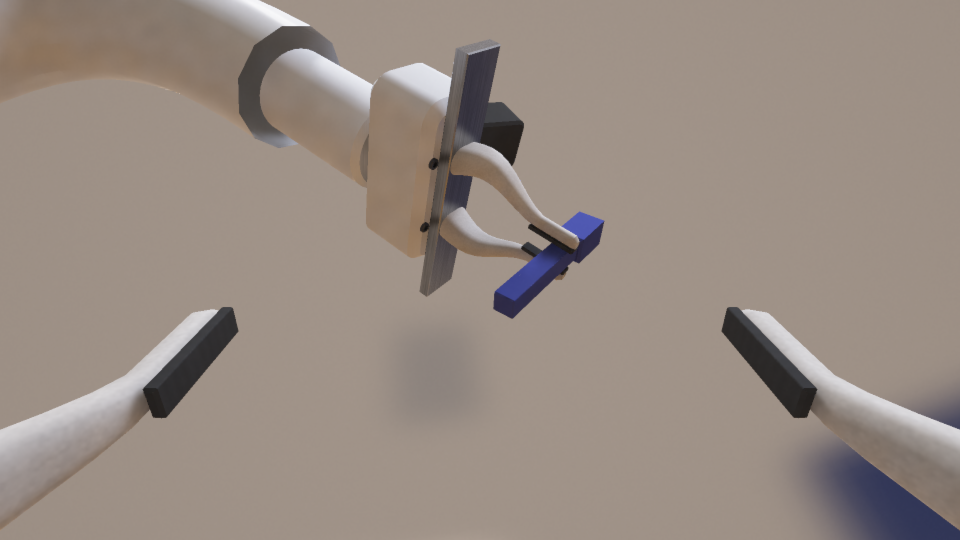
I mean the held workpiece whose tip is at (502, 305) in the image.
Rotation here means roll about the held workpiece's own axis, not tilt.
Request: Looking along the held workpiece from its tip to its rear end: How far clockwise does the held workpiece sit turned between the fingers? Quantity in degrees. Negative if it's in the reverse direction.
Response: -11
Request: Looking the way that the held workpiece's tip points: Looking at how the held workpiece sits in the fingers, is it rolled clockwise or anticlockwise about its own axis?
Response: clockwise
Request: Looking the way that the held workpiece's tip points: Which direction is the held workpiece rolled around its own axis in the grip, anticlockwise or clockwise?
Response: clockwise
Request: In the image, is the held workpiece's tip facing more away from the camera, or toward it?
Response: toward
